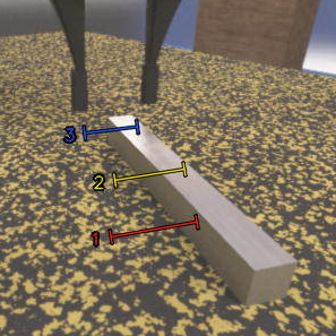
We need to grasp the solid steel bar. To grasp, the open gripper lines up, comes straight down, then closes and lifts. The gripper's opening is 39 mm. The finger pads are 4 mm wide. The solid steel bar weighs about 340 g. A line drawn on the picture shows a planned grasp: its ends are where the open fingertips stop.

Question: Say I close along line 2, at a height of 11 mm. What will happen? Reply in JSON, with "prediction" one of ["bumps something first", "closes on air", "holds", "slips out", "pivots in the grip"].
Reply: {"prediction": "holds"}
